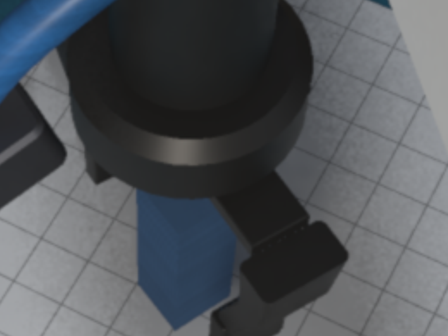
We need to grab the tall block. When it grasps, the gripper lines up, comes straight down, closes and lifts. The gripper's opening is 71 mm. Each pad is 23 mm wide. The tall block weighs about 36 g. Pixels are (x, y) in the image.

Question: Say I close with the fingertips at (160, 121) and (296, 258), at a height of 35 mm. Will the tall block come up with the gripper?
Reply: No.
